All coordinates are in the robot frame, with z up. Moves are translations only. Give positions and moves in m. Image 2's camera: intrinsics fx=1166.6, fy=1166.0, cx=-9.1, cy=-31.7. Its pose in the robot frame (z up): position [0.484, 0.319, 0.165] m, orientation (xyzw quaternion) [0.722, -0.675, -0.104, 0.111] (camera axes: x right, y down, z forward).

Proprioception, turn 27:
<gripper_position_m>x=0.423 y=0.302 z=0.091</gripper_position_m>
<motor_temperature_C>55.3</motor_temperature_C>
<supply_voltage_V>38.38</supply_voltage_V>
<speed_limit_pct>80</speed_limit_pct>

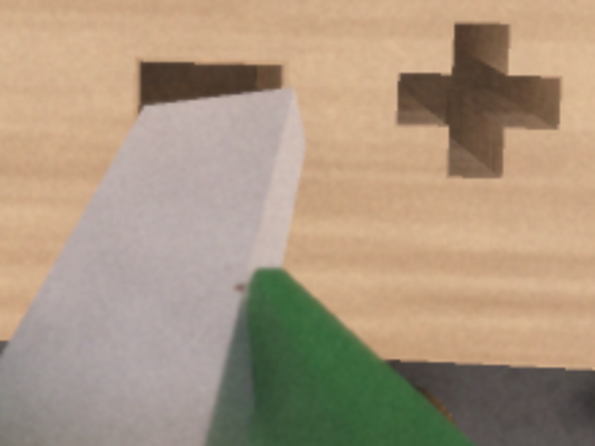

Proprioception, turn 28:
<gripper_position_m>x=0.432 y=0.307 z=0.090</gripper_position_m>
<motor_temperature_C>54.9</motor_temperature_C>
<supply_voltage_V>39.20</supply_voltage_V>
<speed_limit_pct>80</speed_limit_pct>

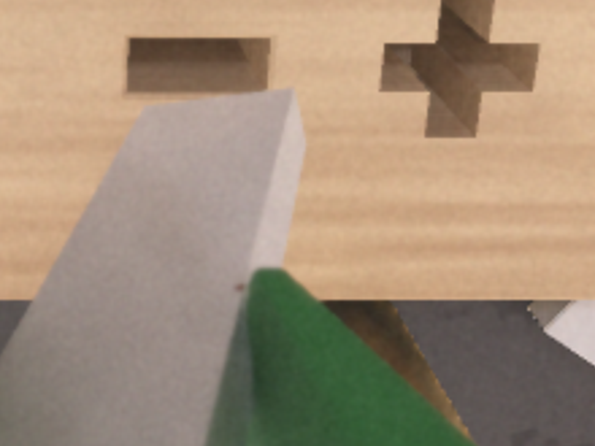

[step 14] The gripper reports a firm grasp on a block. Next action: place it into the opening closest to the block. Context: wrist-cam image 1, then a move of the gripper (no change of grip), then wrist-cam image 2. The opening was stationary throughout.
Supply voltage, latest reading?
39.20 V
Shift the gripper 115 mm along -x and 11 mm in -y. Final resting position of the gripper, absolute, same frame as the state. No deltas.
x=0.317 y=0.296 z=0.090
